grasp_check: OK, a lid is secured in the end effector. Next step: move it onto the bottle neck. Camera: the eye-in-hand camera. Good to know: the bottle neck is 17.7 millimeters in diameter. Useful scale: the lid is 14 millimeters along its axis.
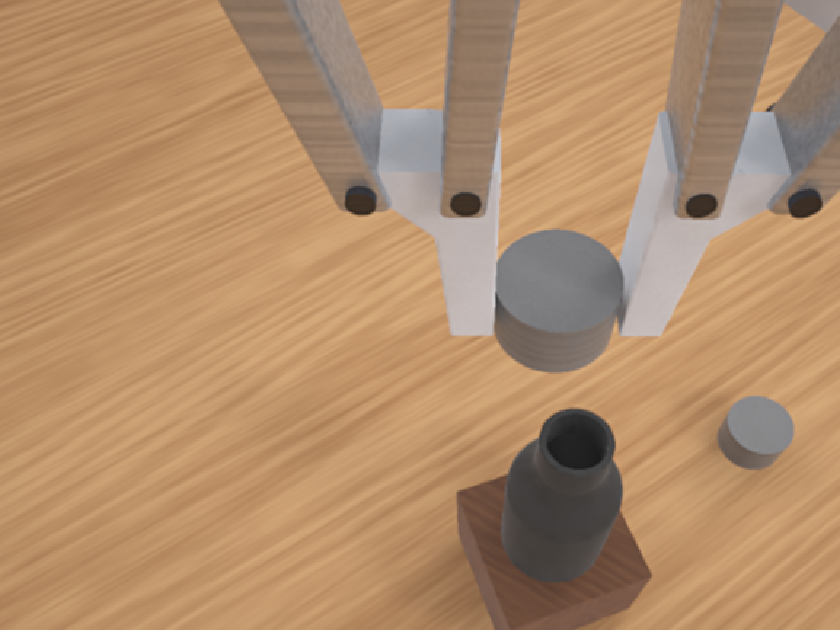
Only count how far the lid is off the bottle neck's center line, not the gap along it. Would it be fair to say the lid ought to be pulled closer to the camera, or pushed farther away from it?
pulled

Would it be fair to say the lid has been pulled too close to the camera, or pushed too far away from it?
pushed

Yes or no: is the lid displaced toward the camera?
No

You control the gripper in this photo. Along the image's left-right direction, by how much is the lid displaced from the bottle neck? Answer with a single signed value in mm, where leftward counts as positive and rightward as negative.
+10.4 mm

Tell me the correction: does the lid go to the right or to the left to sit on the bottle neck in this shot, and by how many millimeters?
To the right, 10.4 millimeters
